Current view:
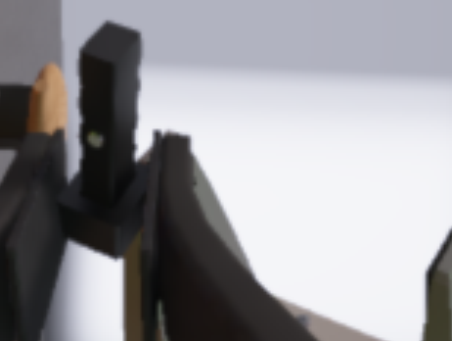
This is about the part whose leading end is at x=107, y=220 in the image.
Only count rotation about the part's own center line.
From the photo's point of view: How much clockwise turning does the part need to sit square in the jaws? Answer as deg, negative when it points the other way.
-24.4

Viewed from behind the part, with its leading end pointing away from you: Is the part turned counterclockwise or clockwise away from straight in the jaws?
Clockwise

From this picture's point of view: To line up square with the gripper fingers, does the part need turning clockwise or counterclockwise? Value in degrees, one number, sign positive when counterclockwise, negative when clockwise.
24.4

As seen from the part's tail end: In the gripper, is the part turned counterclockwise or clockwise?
Clockwise
